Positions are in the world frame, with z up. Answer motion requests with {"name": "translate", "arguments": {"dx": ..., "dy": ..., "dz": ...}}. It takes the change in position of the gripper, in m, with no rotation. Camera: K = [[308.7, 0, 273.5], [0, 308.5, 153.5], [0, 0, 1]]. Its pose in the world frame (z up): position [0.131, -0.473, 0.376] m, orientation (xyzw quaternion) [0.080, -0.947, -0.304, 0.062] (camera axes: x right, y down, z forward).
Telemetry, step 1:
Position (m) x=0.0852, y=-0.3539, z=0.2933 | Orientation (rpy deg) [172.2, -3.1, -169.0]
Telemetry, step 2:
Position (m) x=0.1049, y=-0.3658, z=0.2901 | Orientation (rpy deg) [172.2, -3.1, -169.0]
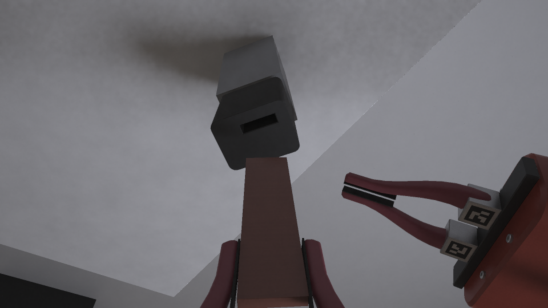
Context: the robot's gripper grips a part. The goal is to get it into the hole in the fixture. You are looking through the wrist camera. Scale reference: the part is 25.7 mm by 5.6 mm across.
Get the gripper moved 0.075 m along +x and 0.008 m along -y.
{"name": "translate", "arguments": {"dx": 0.0750, "dy": -0.0080, "dz": 0.0000}}

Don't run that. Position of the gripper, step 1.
x=0.0852, y=-0.3539, z=0.2933
